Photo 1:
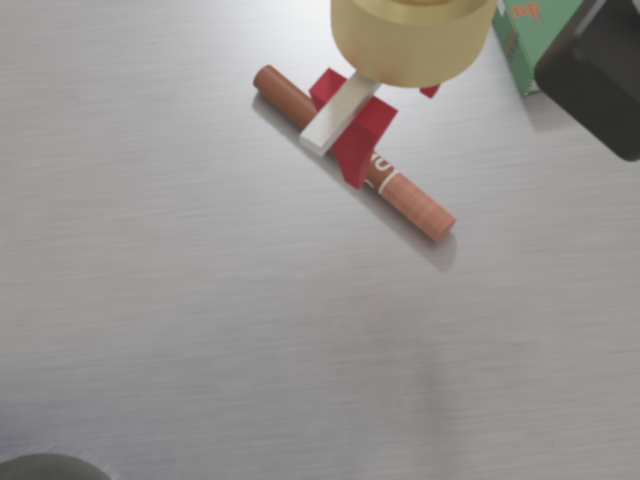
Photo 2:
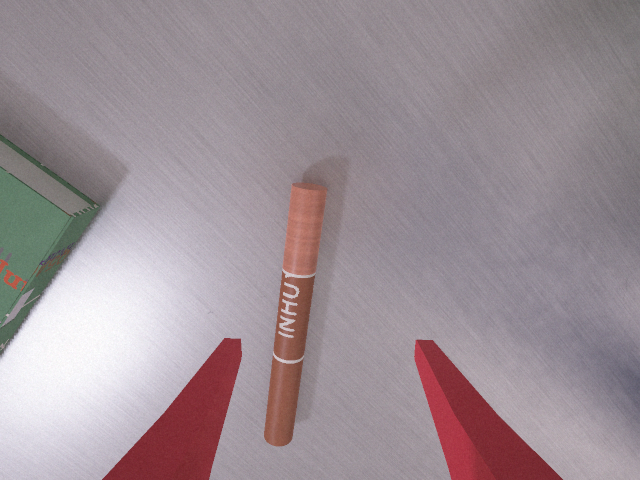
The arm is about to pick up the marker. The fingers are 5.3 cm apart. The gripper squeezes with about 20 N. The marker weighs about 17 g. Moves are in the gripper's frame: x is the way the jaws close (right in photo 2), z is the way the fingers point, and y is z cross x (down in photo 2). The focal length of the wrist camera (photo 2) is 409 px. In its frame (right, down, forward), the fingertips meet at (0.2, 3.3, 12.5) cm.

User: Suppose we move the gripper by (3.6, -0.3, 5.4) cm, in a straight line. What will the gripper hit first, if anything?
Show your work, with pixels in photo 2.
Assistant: Path of the gripper's tip: (328, 347) to (410, 272)
Height above the table: 8.2 cm to 2.7 cm
Nothing is in the way.
Answer: Nothing

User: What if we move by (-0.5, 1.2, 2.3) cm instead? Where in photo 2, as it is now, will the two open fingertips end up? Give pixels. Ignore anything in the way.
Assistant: (241, 341) and (386, 342)

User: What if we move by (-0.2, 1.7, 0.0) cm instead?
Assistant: (236, 394) and (403, 395)

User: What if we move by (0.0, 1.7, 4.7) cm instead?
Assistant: (264, 321) and (387, 322)

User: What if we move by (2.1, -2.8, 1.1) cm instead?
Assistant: (312, 247) and (483, 248)

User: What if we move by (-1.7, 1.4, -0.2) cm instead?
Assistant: (189, 387) and (359, 389)

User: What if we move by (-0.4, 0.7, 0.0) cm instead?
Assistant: (228, 366) and (399, 368)

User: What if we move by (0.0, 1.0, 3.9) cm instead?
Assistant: (260, 314) and (391, 315)
